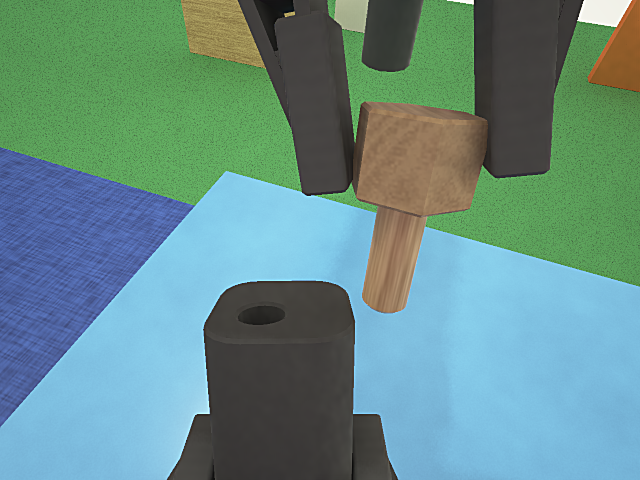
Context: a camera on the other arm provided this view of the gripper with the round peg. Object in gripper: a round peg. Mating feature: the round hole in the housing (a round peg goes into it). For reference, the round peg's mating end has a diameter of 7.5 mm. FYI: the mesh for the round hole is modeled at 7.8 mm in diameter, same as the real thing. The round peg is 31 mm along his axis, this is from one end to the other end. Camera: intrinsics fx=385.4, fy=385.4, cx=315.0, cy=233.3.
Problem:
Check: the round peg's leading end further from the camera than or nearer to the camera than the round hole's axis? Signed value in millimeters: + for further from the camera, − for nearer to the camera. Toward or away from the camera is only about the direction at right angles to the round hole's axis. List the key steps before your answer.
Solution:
Tip at x=383, y=303, round hole at x=261, y=312
Gap along the axis ≈ 0.8 mm
Pushed straight in, it lands at x=382, y=307
Its miss has a component of 5.7 px further from the camera
Scale that way ≈ 2.54 px/mm
Offset = 5.7 / 2.54 = 2.2 mm
Final answer: 2.2

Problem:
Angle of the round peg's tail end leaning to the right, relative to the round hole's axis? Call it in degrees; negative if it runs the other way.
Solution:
6

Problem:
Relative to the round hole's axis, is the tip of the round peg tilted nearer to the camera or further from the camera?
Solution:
Further
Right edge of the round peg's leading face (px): x=399, y=304
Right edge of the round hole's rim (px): x=285, y=312
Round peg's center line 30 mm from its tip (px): x=420, y=121
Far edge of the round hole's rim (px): x=265, y=302
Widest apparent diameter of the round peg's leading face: 35 px
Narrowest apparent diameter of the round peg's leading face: 18 px
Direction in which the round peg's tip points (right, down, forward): [-0.10, 0.91, 0.41]
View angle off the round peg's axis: 57°
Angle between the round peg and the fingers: 15°
